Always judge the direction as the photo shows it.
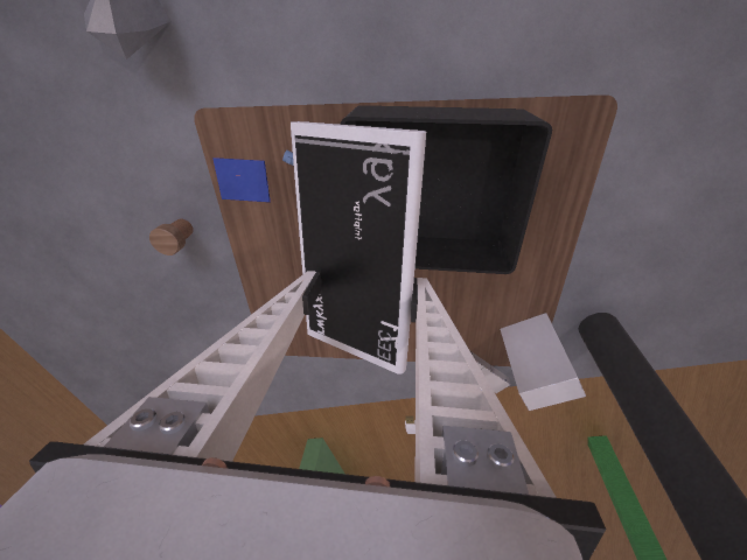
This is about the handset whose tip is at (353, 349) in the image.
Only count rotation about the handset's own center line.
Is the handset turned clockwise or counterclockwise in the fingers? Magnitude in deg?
26° clockwise
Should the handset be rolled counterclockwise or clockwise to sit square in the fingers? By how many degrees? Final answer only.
26° counterclockwise
